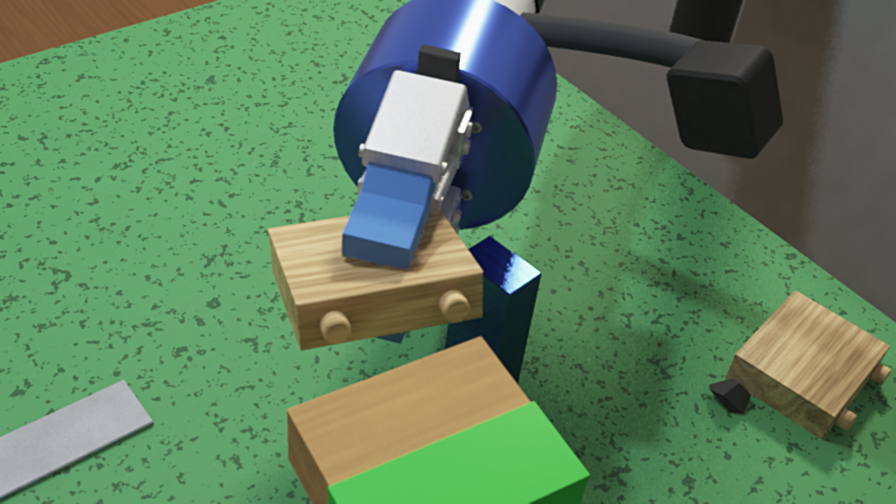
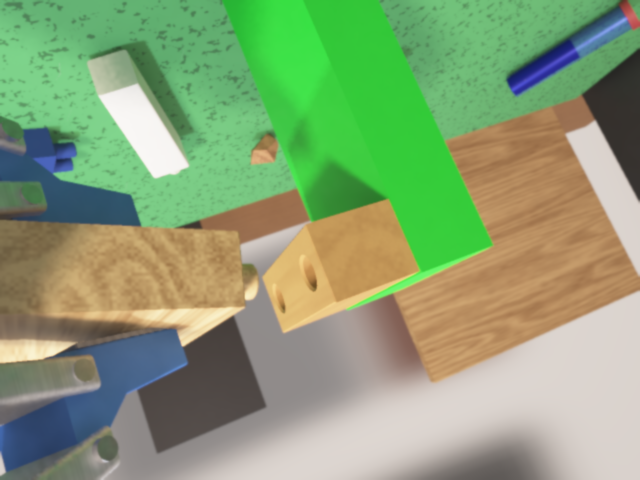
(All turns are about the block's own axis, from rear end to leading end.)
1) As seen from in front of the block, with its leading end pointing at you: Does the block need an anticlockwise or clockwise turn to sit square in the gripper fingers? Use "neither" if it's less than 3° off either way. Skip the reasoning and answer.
neither

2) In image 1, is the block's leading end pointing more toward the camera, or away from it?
toward

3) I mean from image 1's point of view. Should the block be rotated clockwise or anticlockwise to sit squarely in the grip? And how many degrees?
clockwise, 1°
